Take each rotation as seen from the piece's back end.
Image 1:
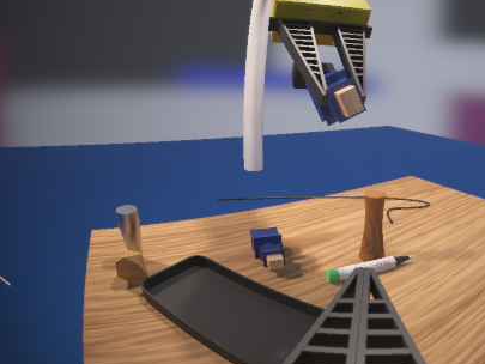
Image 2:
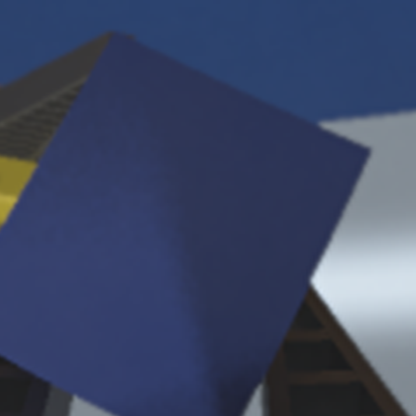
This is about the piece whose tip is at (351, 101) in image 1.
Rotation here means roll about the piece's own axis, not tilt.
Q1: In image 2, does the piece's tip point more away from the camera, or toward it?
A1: away
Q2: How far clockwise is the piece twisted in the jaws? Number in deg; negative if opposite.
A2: 27
